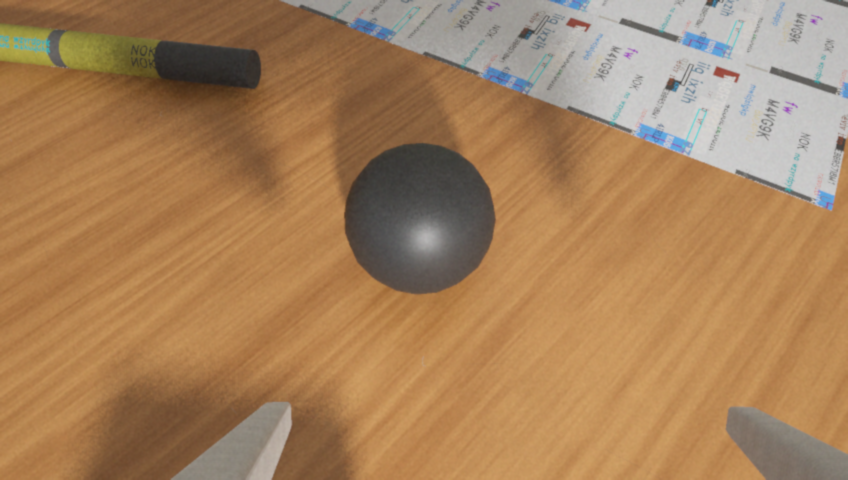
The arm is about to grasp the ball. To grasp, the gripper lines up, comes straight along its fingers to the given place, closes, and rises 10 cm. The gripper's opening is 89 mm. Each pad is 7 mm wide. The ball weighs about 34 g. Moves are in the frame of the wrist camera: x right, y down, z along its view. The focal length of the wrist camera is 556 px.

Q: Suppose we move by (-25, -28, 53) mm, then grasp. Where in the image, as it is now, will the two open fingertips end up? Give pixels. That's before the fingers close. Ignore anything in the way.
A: (248, 266) and (546, 269)

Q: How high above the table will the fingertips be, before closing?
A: 24 mm

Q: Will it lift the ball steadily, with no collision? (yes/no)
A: no

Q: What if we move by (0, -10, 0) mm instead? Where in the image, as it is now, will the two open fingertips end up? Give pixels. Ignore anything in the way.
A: (291, 366) and (726, 370)

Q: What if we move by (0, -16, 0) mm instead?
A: (291, 338) and (726, 342)

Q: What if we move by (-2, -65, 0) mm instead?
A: (280, 93) and (716, 98)
